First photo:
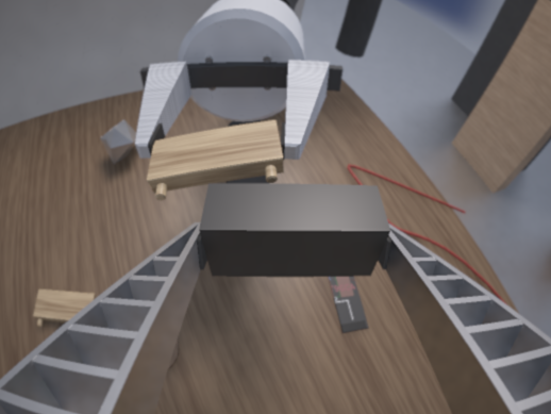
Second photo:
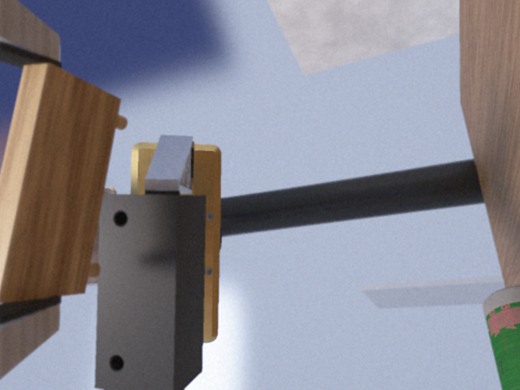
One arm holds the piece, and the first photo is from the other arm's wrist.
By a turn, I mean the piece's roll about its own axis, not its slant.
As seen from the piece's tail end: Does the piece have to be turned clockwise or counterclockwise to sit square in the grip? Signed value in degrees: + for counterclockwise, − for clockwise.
5
